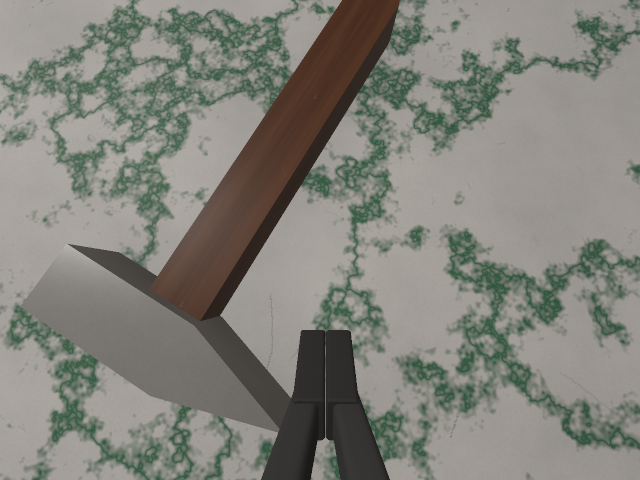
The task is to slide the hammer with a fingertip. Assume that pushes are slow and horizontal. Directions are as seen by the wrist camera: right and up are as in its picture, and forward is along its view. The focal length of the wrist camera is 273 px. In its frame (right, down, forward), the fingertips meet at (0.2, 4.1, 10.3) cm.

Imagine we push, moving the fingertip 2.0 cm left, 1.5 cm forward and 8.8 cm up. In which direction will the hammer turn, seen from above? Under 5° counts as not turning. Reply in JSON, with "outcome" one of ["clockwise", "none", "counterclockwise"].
{"outcome": "counterclockwise"}

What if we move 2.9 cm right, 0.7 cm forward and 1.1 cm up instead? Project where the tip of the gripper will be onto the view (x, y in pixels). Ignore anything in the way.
(397, 313)
